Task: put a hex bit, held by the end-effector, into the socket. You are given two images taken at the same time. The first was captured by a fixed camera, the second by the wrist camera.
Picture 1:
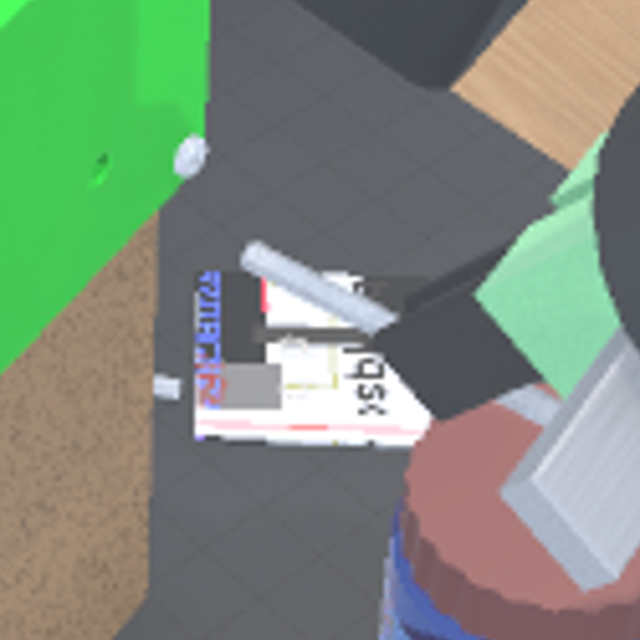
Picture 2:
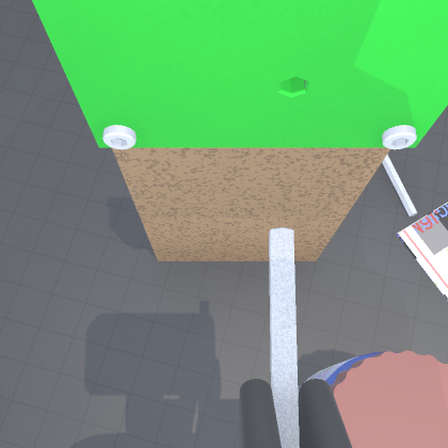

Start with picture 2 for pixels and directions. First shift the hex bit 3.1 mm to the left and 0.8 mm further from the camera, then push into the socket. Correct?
No. That move goes the wrong way. Tilt the hex bit's tail end 3° nearer to the camera, pivoting on its tip. Move the hex bit 3.1 mm to the right and 0.8 mm further from the camera. Then guide it straight in.
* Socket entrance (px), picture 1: (100, 169)
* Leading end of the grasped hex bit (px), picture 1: (247, 253)
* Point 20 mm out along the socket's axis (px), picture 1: (218, 223)
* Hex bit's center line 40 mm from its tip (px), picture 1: (501, 386)
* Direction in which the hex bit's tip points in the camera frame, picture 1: [-0.82, -0.42, 0.40]
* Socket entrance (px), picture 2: (293, 87)
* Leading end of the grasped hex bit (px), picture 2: (281, 230)
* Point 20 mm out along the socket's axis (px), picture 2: (299, 192)
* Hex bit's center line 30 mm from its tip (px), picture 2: (285, 431)
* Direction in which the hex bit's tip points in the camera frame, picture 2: [0.01, -0.97, 0.23]
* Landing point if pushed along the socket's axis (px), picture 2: (275, 86)
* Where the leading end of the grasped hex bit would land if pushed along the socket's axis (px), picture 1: (88, 180)
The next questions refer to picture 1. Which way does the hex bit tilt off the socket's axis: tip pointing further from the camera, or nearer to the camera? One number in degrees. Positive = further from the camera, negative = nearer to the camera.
-2
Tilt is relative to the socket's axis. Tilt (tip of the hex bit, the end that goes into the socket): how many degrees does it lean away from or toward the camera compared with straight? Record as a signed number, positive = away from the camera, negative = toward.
-2°
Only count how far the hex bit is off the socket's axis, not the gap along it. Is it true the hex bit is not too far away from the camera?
Yes
